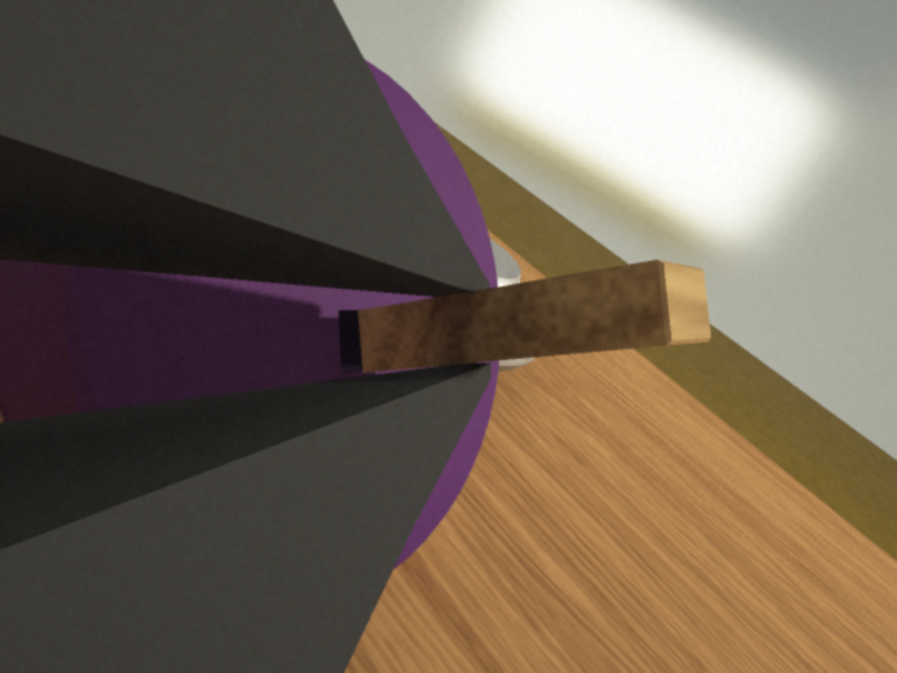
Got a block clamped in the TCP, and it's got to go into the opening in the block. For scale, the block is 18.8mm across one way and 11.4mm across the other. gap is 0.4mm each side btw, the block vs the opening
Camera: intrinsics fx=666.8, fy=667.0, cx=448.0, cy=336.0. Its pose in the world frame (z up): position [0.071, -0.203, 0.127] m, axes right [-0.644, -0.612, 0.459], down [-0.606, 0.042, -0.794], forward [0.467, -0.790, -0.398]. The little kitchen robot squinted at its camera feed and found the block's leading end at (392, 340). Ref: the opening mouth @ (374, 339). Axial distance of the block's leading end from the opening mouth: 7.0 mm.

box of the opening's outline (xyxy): [338, 308, 407, 374]
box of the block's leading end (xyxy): [358, 314, 424, 369]
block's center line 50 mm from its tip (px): (641, 309)
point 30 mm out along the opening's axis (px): (499, 337)
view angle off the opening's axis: 47 degrees
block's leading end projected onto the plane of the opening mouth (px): (366, 340)
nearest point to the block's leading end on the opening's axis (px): (400, 339)
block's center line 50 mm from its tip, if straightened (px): (644, 337)
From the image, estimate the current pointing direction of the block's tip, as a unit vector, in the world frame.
[0.73, 0.01, -0.68]
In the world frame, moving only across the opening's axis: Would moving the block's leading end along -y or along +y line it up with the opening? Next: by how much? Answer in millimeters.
-y, 2 mm
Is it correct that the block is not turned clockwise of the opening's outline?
No
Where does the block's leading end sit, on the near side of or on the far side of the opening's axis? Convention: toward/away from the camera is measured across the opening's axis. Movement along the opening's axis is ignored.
near side
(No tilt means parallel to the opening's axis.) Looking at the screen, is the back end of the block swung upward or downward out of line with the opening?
upward
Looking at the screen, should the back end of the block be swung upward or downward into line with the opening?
downward
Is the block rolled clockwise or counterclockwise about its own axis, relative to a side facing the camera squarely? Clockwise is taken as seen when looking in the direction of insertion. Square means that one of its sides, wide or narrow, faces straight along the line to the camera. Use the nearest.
clockwise
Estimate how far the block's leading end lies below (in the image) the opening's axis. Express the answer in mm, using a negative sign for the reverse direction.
0
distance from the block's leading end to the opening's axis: 2 mm
